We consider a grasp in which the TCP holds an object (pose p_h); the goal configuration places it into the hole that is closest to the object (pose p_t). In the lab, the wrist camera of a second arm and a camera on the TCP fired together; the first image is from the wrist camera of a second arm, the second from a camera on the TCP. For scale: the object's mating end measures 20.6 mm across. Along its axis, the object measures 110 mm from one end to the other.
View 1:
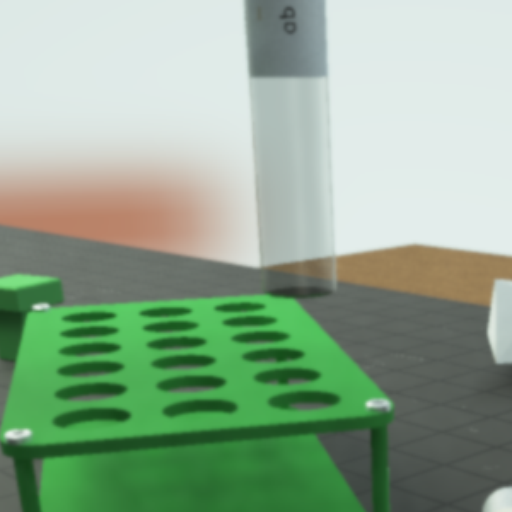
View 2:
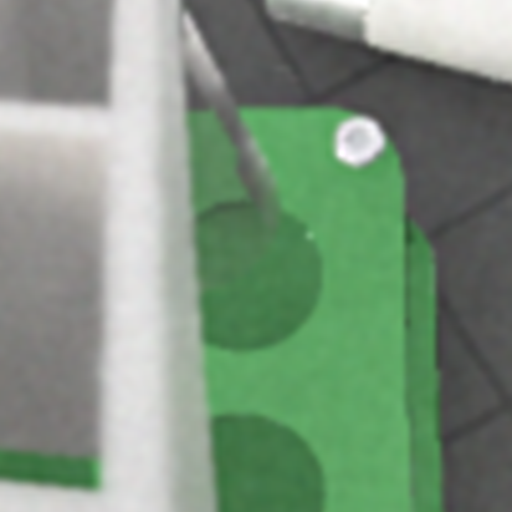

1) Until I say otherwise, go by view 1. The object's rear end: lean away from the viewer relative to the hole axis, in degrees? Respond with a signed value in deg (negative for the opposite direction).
-0.1
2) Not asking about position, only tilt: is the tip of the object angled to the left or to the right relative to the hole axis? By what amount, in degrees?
Left, 0.3°
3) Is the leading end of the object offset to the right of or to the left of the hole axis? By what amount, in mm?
Right, 0.4 mm
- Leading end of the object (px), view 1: [299, 292]
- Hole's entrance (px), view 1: [304, 400]
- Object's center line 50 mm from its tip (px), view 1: [289, 95]
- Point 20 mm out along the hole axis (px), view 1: [300, 331]
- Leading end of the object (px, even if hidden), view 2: [194, 210]
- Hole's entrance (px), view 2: [242, 274]
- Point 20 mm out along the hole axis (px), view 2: [212, 236]
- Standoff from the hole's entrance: 30.7 mm
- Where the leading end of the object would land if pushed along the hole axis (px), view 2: [242, 271]
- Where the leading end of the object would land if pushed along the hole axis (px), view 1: [305, 400]
